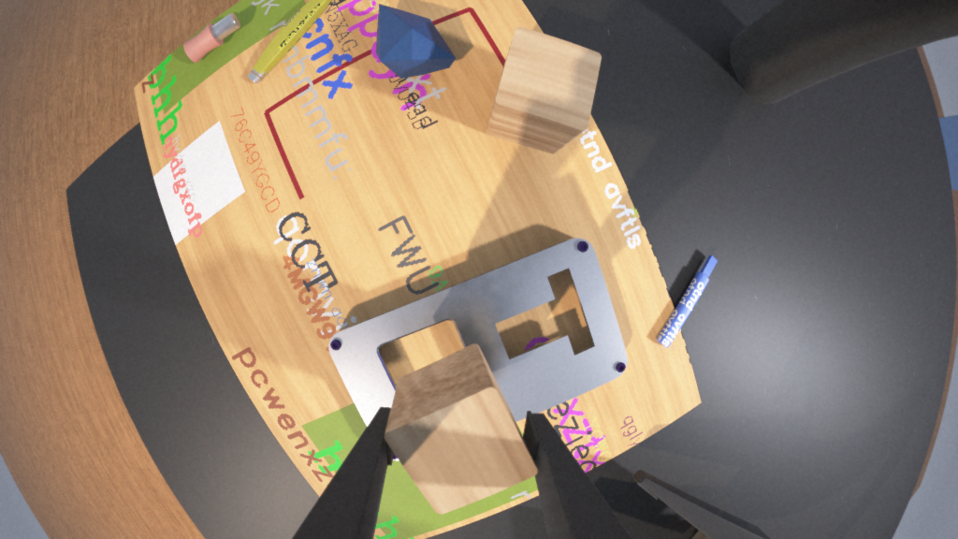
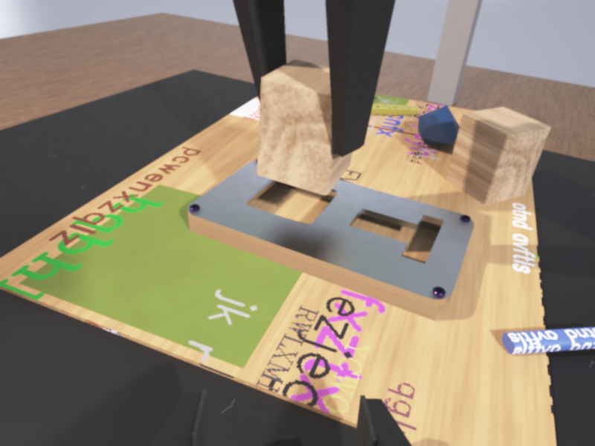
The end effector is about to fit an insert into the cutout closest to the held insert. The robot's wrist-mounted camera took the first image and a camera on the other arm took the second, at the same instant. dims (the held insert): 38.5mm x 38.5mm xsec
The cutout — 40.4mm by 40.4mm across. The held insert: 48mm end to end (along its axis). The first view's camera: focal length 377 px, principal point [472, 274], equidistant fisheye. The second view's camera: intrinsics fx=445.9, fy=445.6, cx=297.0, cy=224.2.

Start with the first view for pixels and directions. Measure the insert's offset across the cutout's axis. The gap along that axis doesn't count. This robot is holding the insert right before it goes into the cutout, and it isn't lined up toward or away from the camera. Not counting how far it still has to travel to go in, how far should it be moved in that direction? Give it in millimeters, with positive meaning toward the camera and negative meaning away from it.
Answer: +2.7 mm
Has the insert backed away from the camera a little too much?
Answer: Yes
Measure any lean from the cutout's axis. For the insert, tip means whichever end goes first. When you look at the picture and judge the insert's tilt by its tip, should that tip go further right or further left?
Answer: The tip should go further right.
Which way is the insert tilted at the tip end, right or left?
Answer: Left
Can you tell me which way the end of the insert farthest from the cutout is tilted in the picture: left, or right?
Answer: Right
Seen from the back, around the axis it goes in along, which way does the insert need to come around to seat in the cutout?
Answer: Clockwise
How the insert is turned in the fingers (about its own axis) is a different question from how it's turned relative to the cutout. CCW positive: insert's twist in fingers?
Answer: +29°
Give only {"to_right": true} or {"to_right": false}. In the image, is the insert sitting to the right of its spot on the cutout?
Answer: {"to_right": true}
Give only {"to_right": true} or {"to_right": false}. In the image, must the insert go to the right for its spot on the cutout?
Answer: {"to_right": false}
